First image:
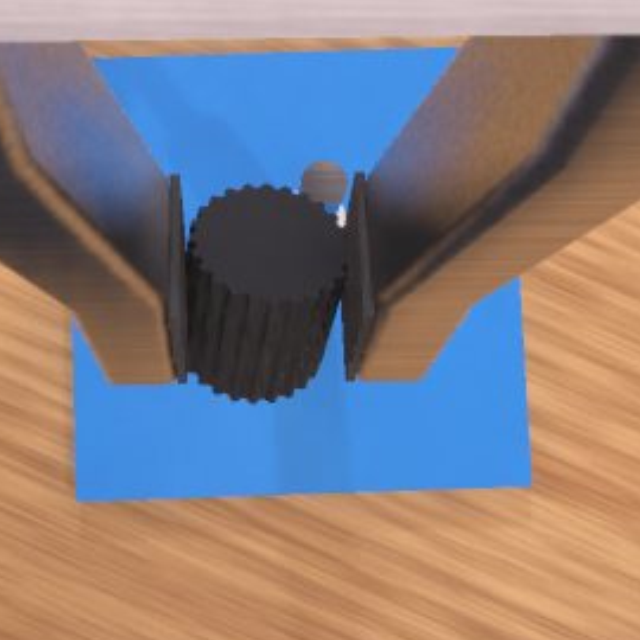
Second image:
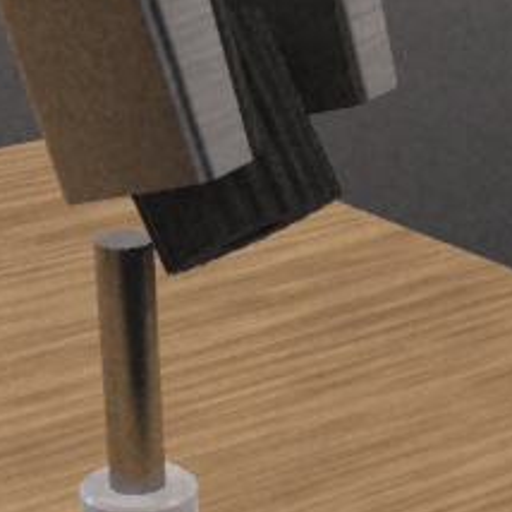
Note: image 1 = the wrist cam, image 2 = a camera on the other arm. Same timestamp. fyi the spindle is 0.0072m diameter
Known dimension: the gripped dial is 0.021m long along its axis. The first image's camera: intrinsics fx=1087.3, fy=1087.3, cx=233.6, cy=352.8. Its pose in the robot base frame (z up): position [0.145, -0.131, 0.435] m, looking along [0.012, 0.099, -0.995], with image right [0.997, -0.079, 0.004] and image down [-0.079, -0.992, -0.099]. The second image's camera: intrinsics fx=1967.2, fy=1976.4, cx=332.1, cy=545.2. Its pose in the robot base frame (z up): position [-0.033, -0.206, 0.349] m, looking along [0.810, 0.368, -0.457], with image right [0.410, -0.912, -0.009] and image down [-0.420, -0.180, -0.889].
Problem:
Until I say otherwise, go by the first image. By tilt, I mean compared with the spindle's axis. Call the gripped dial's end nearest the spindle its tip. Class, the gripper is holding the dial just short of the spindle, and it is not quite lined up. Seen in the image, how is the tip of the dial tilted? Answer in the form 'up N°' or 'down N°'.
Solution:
down 32°
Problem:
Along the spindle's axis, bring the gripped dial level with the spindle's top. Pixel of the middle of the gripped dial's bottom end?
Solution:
(249, 349)
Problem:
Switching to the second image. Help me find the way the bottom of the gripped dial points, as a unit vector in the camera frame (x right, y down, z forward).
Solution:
[0.42, 0.91, 0.07]
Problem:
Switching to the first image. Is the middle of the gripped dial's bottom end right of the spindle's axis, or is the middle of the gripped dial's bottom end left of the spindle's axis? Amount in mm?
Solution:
Left, 11.4 mm
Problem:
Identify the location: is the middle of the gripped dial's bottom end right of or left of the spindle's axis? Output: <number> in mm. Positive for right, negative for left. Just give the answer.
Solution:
-11.4
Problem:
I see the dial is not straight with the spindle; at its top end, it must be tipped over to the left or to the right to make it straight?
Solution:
It must be tipped to the left.
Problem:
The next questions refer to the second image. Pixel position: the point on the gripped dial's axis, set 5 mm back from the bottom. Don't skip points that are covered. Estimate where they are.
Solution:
(235, 191)
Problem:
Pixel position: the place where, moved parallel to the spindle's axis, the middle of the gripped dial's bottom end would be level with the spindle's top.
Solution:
(256, 302)
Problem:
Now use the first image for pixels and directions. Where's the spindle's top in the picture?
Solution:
(324, 183)
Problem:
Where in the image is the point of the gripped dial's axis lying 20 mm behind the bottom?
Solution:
(269, 247)
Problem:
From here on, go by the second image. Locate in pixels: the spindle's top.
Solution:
(123, 238)
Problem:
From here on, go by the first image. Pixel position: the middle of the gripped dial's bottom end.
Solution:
(250, 343)
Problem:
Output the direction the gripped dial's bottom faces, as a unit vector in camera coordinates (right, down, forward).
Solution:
[-0.11, 0.61, 0.79]
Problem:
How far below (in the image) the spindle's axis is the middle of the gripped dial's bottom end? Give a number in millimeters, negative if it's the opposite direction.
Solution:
25.2
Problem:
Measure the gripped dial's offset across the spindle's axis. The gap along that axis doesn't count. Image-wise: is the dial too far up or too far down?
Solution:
Too far down
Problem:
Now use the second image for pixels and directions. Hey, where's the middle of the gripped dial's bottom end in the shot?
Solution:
(254, 234)
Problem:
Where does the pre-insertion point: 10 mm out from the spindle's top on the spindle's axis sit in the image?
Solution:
(118, 156)
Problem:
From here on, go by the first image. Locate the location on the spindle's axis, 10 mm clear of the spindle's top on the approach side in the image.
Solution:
(330, 165)
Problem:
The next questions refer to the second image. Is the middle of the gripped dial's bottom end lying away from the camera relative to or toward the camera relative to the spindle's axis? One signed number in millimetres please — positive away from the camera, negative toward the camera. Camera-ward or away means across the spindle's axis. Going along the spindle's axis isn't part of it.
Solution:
-23.4
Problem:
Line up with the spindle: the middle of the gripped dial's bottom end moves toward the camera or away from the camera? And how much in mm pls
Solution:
Away, 23.4 mm
